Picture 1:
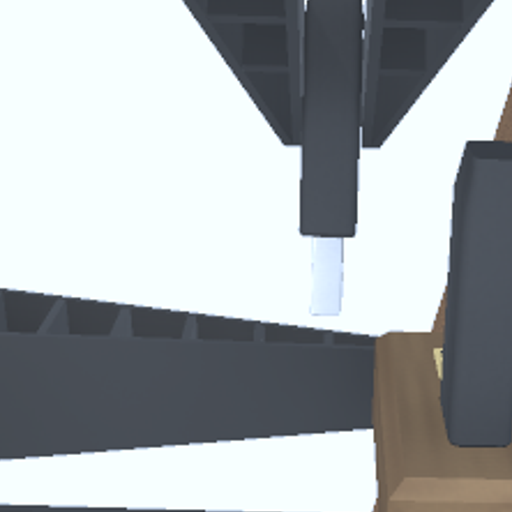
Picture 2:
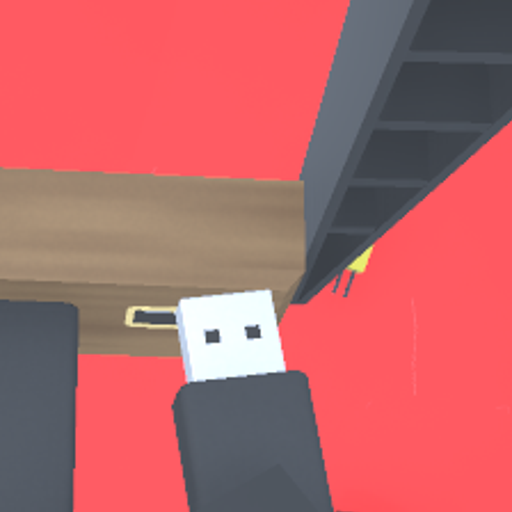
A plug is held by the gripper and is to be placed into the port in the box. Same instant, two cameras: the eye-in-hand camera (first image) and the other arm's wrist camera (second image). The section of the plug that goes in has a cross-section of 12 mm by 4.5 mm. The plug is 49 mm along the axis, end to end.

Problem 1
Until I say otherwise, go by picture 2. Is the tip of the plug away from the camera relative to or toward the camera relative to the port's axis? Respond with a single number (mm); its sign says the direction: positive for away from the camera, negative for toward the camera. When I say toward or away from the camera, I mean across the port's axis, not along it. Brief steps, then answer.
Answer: Picture 2: tip at [222, 300], port at [174, 318]
Picture 1: tip at [326, 310], port at [458, 364]
Let g be the gap along the axis, d the offset away from picture 2's camera, and s the offset to the right in picture 2
s ≈ 6.6 mm
In picture 2 it looks -2.2 mm out along the axis: 0.91 g + 0.42 d - 0.01 s = -2.2
In picture 1 it looks -21.1 mm across the axis (right is positive): 0.97 d - 0.25 s = -21.1
Solving: g = 6.9 mm, d = -20.1 mm
=> -20.1
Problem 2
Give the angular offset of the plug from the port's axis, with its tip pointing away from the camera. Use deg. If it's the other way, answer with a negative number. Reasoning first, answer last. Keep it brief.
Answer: If it were straight, the plug would be seen about 64° from end-on
It's seen about 66° from end-on
Its back end leans 66 - 64 = 2° away from the camera, so its tip points toward the camera
=> -2
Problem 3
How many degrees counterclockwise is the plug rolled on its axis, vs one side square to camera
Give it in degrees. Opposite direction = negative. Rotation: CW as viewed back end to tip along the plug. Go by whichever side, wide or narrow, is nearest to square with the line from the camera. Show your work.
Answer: Across its tip, its midline runs from [177, 305] to [266, 296]
Square to the camera, that would run from [176, 310] to [268, 291]
So it's rolled about 15° clockwise
=> -15
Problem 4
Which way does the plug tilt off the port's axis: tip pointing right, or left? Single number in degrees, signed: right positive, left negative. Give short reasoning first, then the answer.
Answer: Tip at [222, 300]
20 mm back along its center line: [248, 446]
If it were straight, that would be at [222, 447]
The difference has a component of 26.2 px right
At about 7.96 px/mm, that's 26.2 / 7.96 = 3.3 mm
Its back end leans asin(3.3 / 20) = 9° that way, so its tip points left
=> -9
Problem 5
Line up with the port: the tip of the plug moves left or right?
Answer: left
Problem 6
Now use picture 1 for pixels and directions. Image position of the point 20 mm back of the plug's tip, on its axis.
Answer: [330, 179]
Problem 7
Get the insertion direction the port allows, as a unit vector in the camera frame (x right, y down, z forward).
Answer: [-0.03, 0.92, 0.39]
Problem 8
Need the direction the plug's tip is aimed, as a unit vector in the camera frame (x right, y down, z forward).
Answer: [-0.03, 0.97, 0.23]
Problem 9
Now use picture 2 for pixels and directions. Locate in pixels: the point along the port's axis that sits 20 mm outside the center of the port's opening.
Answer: [173, 445]
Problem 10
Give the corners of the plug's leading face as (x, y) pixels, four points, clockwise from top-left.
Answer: [179, 298], [270, 288], [263, 303], [174, 313]
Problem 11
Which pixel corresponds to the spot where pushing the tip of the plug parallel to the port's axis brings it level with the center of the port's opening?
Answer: [222, 251]
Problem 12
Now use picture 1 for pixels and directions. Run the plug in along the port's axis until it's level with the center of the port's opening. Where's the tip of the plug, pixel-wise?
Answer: [325, 352]
